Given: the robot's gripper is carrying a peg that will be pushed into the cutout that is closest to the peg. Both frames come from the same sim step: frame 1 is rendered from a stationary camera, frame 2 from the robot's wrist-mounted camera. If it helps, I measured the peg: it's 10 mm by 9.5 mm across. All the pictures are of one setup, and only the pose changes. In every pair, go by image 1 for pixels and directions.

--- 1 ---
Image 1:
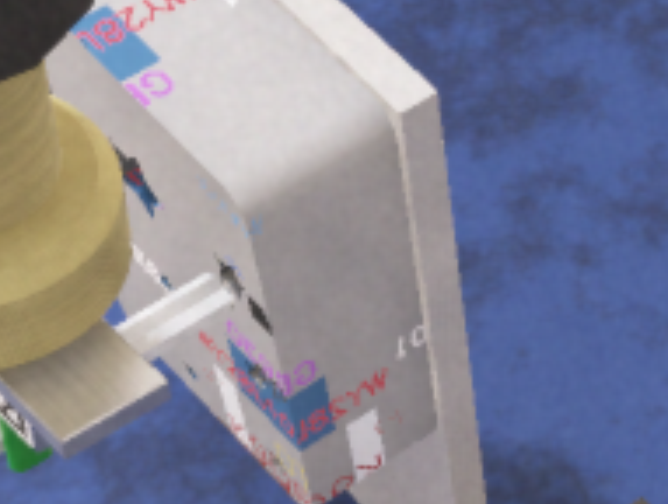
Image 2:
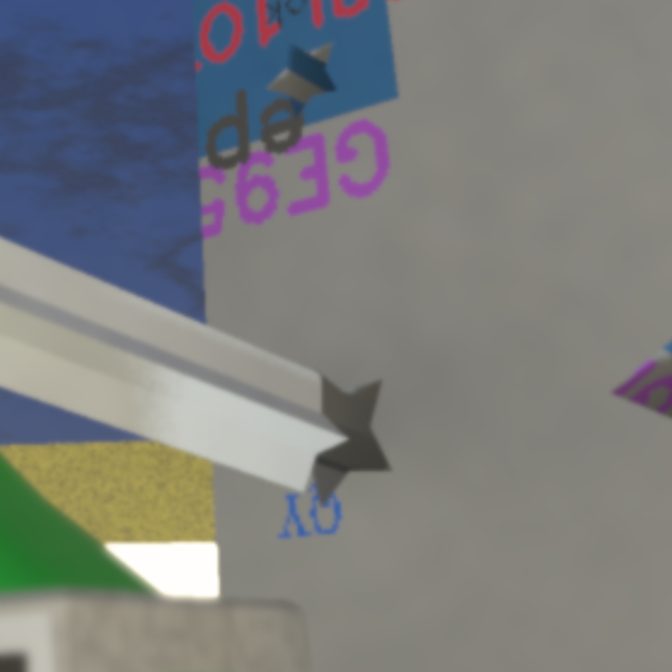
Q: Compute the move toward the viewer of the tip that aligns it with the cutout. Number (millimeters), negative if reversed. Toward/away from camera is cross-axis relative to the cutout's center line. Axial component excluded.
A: -1.3
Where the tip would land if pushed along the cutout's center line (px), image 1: [235, 282]
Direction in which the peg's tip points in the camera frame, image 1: [0.75, -0.55, 0.36]

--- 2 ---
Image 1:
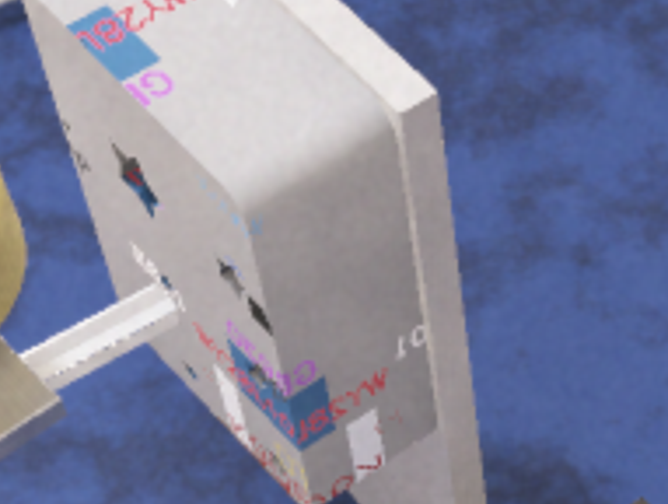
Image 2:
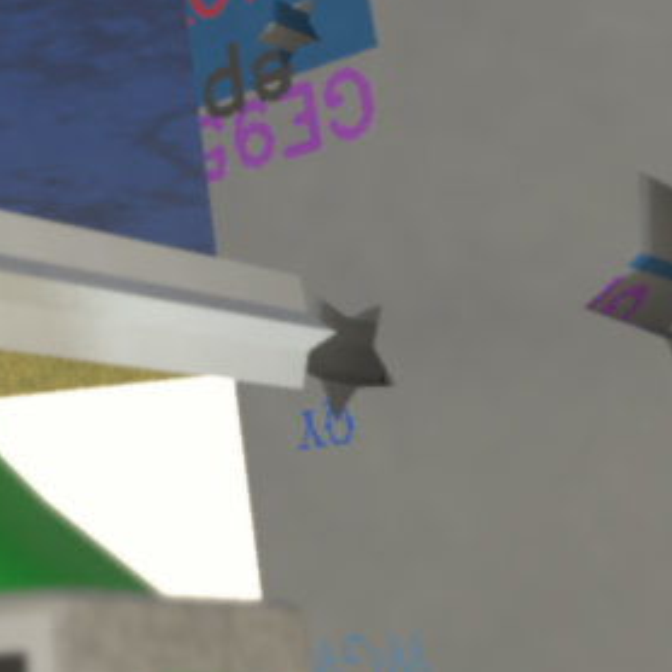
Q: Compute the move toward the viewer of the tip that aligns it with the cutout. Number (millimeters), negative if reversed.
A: +2.0
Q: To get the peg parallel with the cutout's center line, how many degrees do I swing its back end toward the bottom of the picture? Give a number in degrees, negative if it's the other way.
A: +3
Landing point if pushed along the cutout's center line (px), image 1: [222, 269]
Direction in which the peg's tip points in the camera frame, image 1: [0.77, -0.52, 0.38]

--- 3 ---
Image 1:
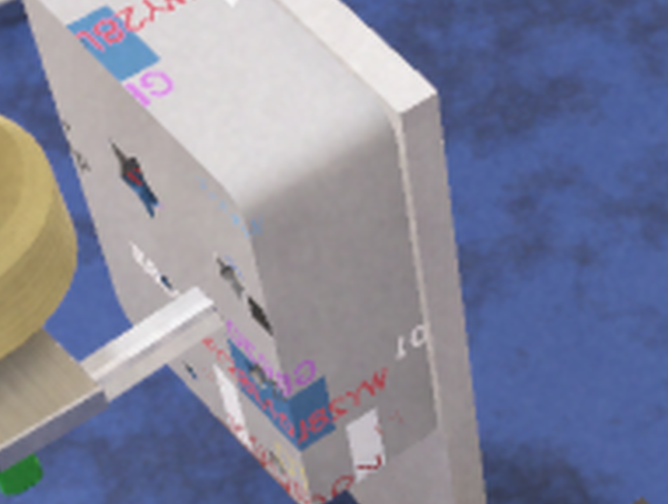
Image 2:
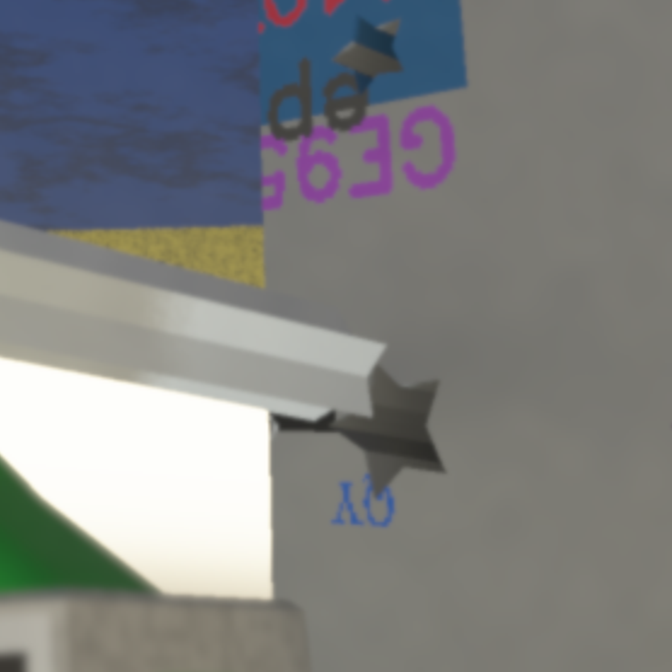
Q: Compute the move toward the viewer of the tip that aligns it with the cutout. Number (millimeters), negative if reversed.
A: +3.2
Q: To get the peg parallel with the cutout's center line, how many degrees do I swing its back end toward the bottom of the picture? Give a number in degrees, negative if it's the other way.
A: -2
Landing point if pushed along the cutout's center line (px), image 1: [234, 291]
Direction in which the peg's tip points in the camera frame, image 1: [0.72, -0.59, 0.37]

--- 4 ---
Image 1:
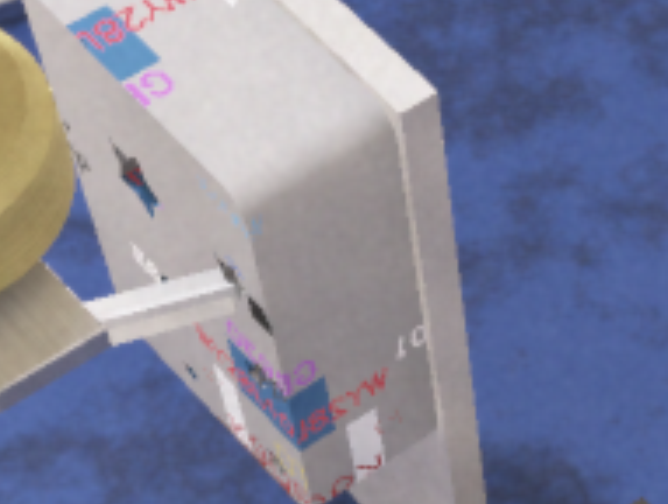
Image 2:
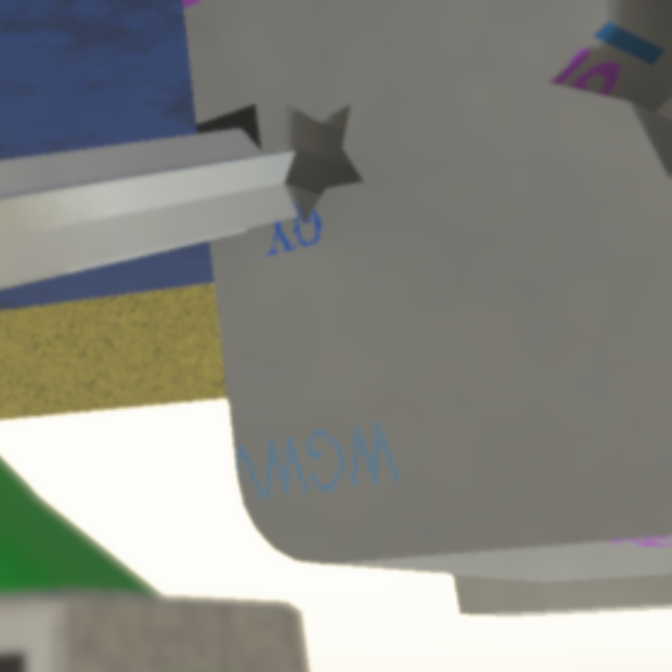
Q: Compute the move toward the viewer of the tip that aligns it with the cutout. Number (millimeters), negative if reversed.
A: -4.0
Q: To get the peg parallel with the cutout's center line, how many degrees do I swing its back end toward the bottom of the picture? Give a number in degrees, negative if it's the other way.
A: +14
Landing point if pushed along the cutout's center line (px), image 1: [240, 283]
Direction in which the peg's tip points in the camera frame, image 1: [0.74, -0.32, 0.59]
